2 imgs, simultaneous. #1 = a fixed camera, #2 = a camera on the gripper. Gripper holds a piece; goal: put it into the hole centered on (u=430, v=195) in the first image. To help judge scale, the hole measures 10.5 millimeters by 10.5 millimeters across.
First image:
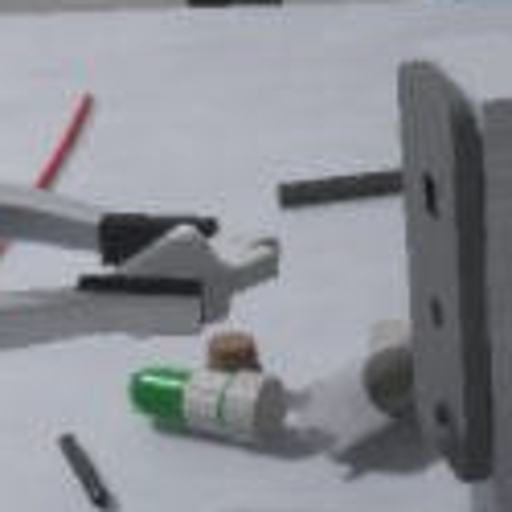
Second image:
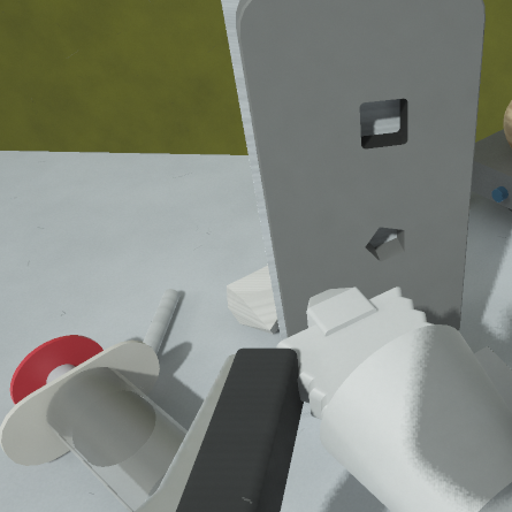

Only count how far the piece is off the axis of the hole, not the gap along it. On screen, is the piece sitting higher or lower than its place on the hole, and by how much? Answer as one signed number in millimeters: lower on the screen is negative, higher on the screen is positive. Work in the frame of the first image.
-6.2 mm
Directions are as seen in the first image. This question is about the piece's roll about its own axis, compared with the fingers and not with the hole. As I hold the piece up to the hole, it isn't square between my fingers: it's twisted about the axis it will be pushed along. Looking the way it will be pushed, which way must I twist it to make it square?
Counterclockwise
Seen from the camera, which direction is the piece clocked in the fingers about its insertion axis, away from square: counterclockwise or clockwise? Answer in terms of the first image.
clockwise
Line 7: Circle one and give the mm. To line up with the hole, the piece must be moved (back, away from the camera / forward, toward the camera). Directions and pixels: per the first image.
Forward, toward the camera, 25.1 mm
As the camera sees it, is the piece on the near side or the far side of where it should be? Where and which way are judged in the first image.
the far side
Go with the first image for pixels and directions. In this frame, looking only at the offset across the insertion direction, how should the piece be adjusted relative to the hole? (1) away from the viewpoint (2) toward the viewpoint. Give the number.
2
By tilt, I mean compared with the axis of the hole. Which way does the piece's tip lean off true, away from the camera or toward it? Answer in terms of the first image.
Away
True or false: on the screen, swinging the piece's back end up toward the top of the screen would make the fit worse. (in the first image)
False
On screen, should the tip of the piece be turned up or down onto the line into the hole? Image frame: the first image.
down
